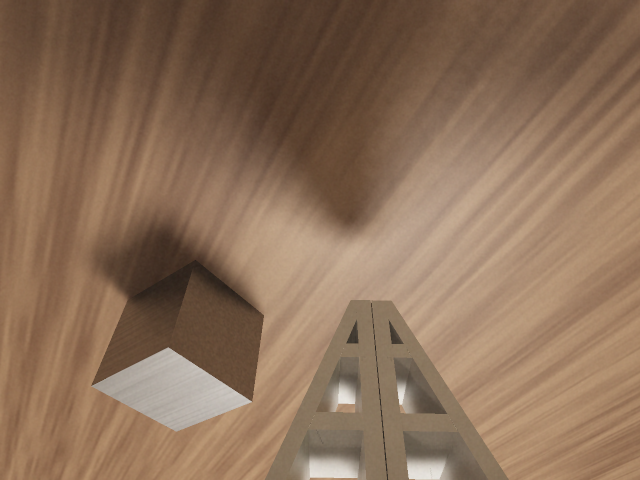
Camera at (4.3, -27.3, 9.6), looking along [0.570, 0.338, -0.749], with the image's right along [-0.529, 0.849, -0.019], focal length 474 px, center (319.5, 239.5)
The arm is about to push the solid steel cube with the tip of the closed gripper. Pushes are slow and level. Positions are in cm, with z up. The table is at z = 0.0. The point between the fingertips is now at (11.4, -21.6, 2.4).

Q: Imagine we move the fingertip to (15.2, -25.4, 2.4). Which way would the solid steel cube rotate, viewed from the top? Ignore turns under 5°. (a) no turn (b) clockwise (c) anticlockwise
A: c

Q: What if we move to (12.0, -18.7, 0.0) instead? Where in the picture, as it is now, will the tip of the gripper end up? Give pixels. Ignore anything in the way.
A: (431, 303)

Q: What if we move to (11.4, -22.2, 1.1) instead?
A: (348, 275)
